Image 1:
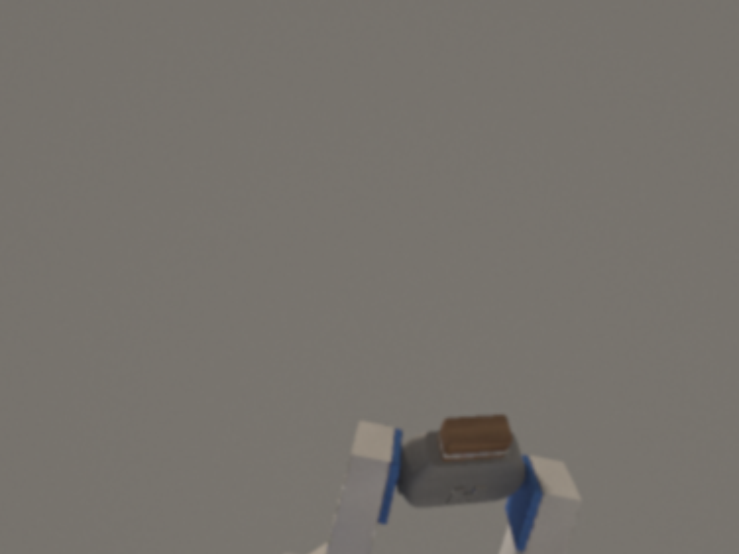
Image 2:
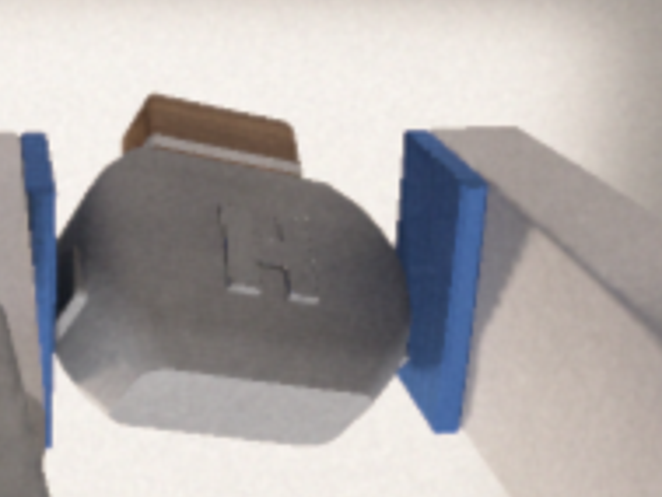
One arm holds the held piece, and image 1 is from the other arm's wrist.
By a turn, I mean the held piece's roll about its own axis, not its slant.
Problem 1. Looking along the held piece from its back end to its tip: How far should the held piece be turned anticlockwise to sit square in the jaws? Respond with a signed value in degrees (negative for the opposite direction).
18
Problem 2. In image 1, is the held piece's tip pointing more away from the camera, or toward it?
toward
